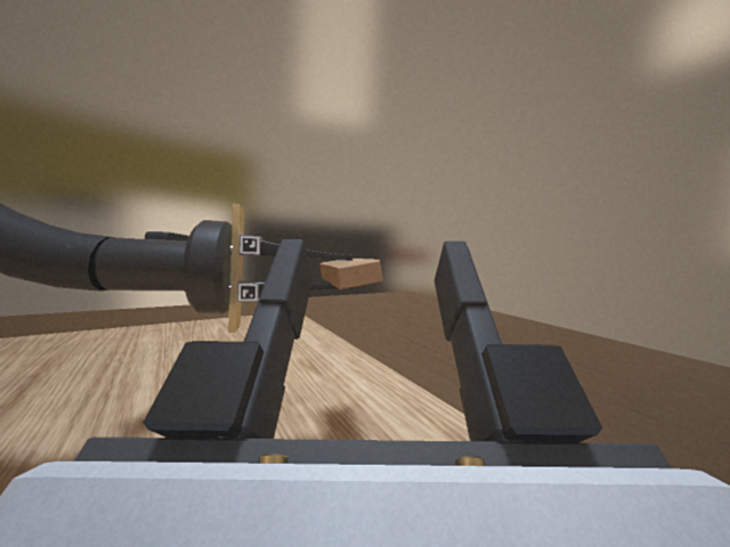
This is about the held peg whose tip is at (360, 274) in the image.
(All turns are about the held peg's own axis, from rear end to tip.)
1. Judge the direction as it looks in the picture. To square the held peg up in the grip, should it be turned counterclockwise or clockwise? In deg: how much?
12° clockwise

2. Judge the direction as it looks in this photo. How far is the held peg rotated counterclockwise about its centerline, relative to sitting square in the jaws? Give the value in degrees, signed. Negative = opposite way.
12

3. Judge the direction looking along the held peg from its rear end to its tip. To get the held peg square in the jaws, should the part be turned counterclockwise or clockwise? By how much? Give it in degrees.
12° counterclockwise

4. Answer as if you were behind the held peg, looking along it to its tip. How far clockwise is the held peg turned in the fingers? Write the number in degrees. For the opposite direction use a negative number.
12
